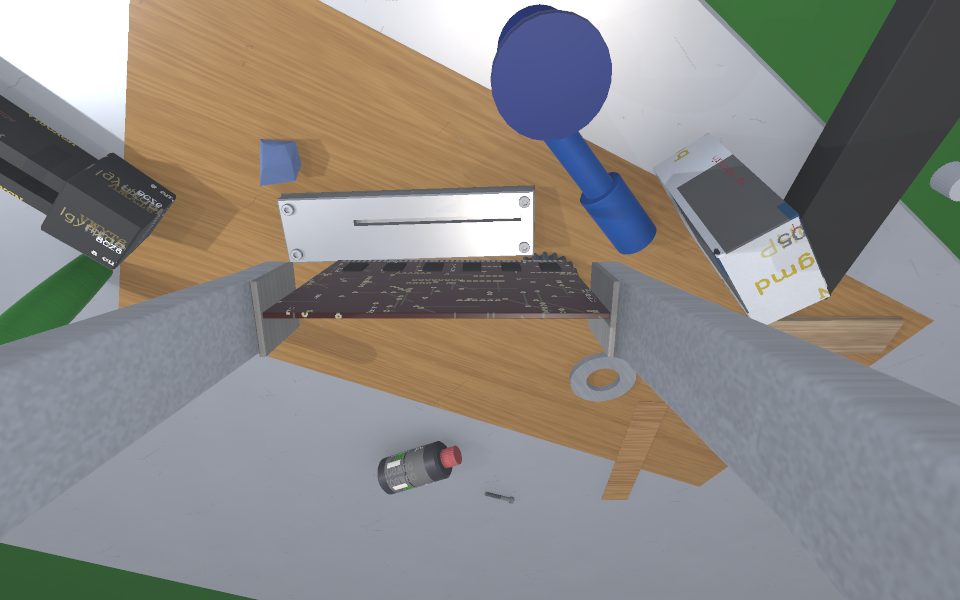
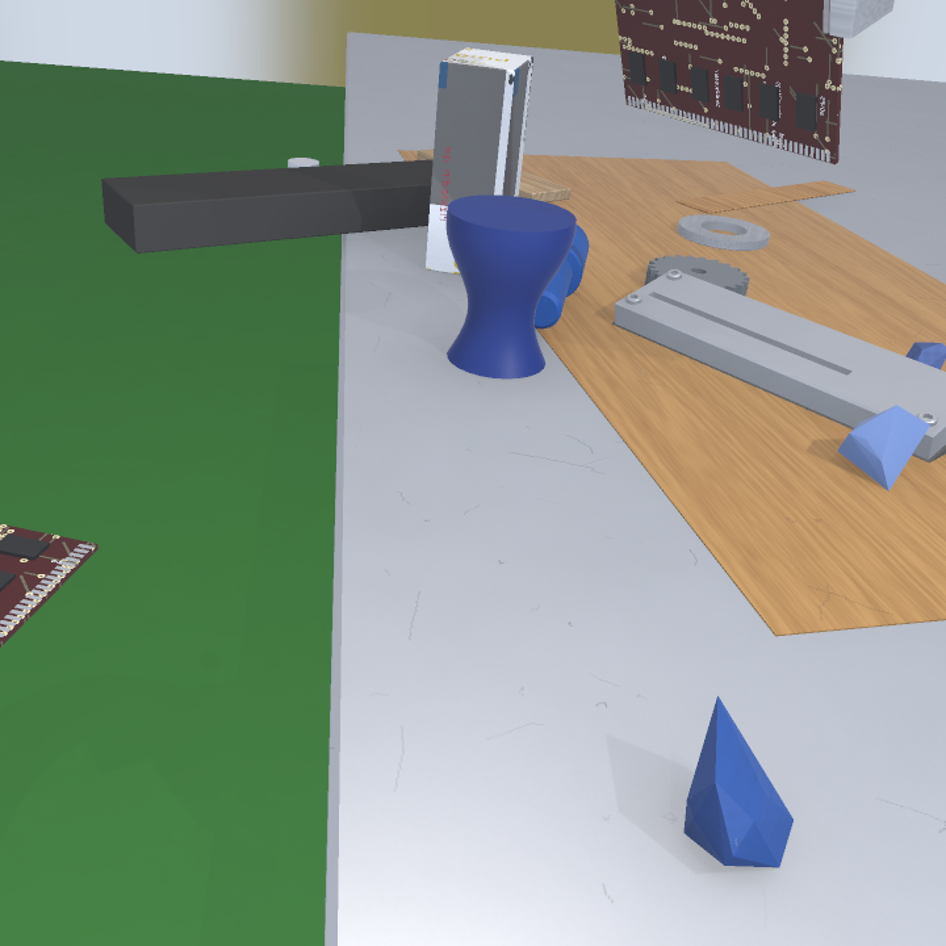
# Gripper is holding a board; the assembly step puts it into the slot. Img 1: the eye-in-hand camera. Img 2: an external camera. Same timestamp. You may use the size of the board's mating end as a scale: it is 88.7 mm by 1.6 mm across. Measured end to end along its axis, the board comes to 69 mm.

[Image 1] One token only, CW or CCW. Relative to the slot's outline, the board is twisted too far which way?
CW
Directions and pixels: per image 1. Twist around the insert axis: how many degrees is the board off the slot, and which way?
2°, clockwise
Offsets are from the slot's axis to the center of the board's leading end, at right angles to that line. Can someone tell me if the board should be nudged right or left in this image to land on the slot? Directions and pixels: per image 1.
It should be nudged left.
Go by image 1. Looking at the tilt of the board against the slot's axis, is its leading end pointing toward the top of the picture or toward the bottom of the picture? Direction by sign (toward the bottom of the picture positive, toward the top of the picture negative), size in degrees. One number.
8
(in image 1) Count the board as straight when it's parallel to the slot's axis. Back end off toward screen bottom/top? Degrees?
Toward screen top, 8°
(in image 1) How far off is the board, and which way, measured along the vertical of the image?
3 mm toward the top
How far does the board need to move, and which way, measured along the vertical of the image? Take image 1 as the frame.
3 mm toward the bottom
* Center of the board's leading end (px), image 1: (451, 261)
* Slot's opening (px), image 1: (437, 220)
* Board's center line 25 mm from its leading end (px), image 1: (447, 276)
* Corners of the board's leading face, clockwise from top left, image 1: (344, 259), (559, 259), (558, 263), (344, 263)
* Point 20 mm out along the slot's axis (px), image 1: (434, 230)
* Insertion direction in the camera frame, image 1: [0.00, -0.41, 0.91]
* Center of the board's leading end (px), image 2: (724, 131)
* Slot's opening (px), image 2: (743, 330)
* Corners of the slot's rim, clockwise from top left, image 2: (649, 295), (654, 292), (851, 370), (845, 374)
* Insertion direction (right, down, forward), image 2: [0.09, 0.78, 0.62]
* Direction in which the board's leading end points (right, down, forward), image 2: [0.20, 0.70, 0.68]
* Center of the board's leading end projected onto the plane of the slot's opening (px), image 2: (713, 323)
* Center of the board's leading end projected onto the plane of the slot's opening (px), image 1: (459, 214)
